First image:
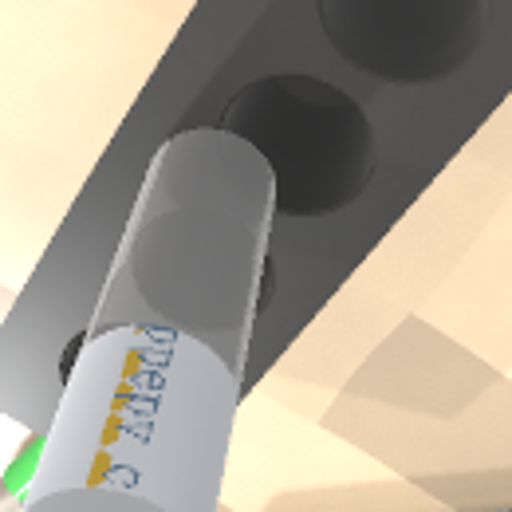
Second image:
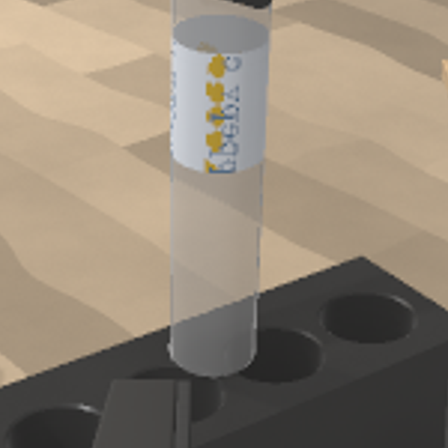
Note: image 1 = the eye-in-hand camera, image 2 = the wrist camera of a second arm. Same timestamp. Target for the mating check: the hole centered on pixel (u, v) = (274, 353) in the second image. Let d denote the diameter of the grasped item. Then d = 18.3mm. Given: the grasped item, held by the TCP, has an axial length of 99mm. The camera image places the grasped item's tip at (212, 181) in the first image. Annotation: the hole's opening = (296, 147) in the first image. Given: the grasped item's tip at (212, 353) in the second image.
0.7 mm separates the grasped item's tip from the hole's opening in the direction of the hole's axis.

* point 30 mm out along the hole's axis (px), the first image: (265, 244)
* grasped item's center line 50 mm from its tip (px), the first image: (153, 395)
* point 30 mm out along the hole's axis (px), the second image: (276, 230)
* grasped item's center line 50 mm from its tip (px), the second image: (217, 148)
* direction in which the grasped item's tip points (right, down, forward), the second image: [-0.02, 0.82, 0.57]
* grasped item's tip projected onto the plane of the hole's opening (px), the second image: (212, 356)
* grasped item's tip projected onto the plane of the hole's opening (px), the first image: (213, 179)
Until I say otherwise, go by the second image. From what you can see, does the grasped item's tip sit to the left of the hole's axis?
yes
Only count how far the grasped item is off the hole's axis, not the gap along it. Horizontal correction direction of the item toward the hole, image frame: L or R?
R
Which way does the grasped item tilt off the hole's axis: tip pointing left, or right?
left
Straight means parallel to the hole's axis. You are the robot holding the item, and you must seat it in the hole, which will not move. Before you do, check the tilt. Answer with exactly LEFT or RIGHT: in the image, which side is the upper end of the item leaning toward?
RIGHT
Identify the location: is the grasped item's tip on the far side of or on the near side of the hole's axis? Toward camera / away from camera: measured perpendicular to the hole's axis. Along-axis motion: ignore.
near side
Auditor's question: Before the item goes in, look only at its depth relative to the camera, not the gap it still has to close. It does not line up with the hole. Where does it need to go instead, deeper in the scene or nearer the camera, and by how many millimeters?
Deeper in the scene, 1 mm
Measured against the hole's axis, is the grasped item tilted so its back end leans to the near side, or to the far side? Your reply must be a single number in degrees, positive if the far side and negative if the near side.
-4
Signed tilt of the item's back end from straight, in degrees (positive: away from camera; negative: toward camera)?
-4°
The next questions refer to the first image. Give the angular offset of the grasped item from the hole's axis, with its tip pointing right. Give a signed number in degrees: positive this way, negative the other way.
-4
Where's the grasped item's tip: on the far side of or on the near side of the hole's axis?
far side
